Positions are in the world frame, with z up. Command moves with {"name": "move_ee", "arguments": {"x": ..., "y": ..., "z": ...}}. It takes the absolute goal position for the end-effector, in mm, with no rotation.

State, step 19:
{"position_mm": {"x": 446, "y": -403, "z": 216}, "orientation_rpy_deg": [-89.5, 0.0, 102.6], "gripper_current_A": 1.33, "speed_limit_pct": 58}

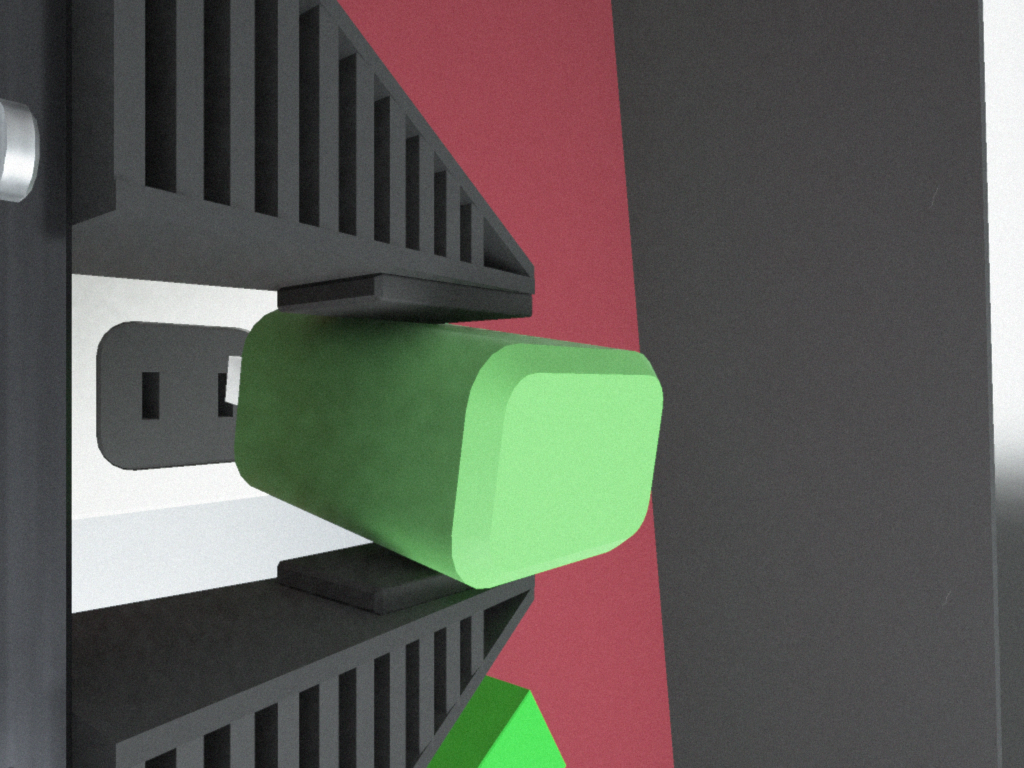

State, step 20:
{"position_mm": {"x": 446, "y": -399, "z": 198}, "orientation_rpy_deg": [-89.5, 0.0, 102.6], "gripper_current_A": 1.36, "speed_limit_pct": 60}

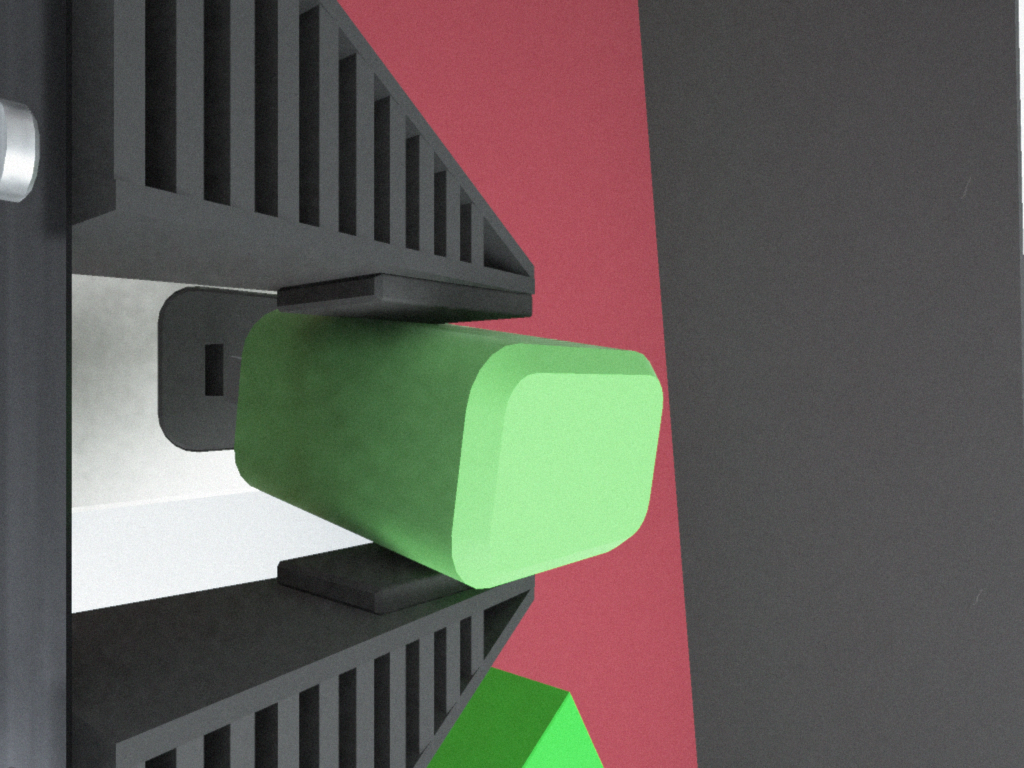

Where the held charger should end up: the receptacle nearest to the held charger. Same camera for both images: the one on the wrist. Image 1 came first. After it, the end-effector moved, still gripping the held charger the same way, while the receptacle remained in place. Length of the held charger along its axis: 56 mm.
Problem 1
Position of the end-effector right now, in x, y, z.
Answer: {"x": 446, "y": -399, "z": 198}
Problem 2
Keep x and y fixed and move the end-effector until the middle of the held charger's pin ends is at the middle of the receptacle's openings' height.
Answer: {"name": "move_ee", "arguments": {"x": 446, "y": -399, "z": 194}}
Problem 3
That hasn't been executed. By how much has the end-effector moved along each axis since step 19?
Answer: {"x": 0, "y": 4, "z": -18}
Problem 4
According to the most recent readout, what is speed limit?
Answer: 60%
